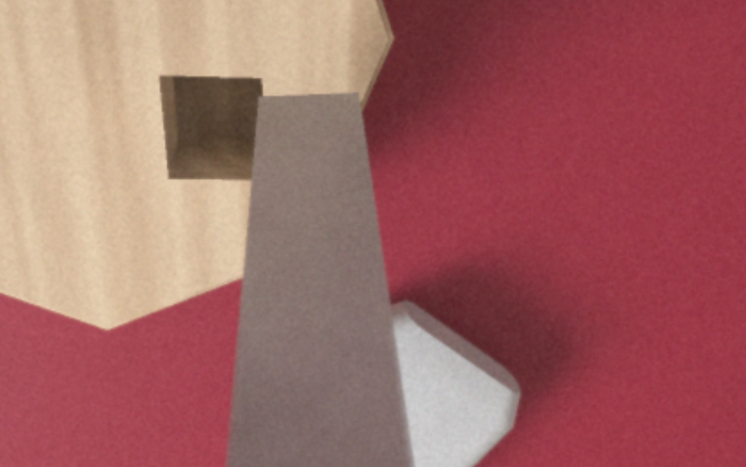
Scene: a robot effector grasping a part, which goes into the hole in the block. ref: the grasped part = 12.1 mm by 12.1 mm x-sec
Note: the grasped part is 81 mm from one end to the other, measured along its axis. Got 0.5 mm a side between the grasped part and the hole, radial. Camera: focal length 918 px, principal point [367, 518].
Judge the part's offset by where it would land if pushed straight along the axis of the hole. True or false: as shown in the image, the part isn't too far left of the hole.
True
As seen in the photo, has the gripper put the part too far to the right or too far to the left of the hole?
It has put it too far to the right.
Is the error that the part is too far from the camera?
No
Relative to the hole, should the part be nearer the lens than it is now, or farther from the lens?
Farther
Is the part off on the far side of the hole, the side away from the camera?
No
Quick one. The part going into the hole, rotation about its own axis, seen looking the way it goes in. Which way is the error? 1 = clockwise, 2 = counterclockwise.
2
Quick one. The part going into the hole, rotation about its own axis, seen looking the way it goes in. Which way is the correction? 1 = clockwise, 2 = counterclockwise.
1
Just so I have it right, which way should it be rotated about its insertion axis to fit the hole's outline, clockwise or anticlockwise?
Clockwise
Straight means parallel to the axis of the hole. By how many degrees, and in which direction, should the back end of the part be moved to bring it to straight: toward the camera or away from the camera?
3°, toward the camera
